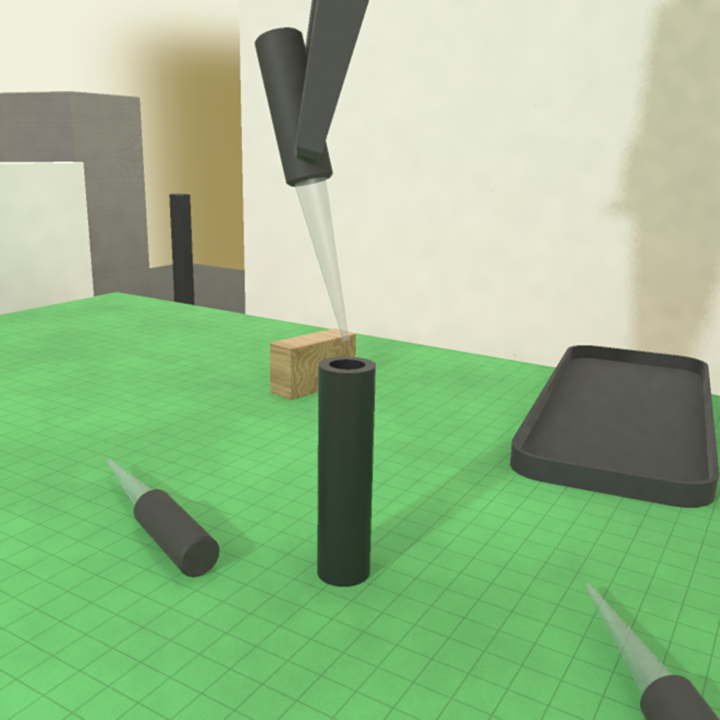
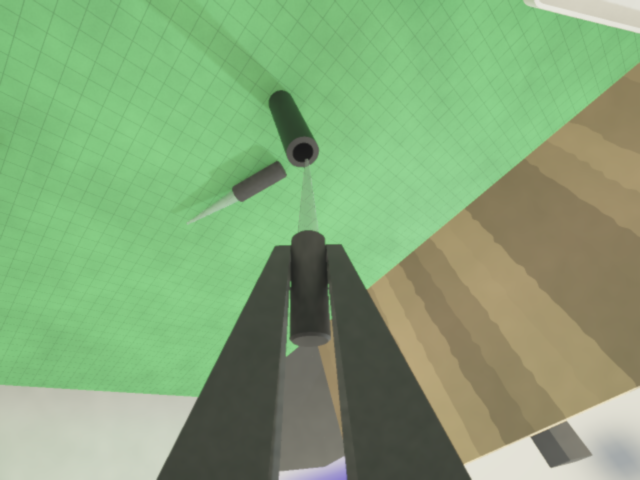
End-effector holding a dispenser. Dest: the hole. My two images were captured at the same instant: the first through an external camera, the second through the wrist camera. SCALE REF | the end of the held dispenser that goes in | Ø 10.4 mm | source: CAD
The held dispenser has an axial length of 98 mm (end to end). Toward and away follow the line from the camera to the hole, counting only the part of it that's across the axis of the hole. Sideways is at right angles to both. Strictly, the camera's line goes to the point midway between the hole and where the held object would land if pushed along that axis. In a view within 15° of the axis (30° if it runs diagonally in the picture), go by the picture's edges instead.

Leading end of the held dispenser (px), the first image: (346,340)
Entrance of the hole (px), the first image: (347,364)
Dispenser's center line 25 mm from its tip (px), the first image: (329,265)
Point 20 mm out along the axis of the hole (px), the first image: (348,304)
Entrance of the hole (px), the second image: (302,152)
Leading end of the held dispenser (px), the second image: (306,160)
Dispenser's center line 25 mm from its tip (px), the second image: (307,194)
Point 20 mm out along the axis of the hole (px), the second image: (311,170)
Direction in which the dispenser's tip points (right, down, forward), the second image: [-0.03, -0.81, 0.58]
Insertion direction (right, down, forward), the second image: [-0.24, -0.66, 0.71]
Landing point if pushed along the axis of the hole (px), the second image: (303,153)
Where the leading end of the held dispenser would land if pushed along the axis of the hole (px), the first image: (345,364)

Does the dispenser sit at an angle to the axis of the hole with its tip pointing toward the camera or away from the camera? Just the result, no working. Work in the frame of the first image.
Toward

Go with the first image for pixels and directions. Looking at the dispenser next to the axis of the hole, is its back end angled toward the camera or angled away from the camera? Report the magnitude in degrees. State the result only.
Away, 10.0 degrees

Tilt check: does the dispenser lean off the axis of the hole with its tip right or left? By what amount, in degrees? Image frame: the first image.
Right, 13.6 degrees
